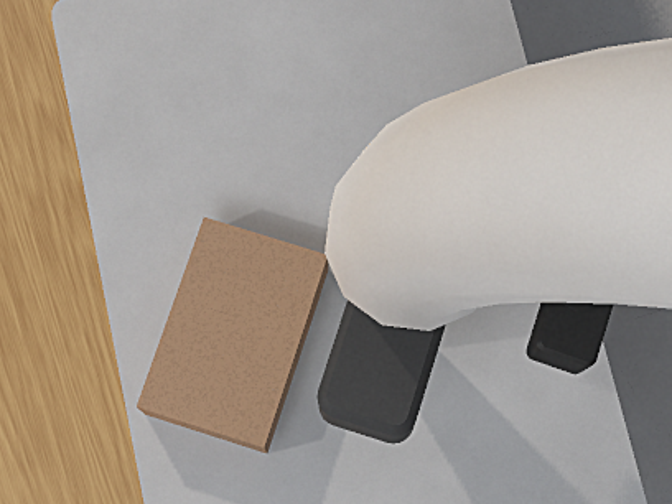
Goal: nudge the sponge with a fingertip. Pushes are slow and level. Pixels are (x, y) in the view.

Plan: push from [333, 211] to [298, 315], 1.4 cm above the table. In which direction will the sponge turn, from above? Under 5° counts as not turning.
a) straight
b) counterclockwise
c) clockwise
c
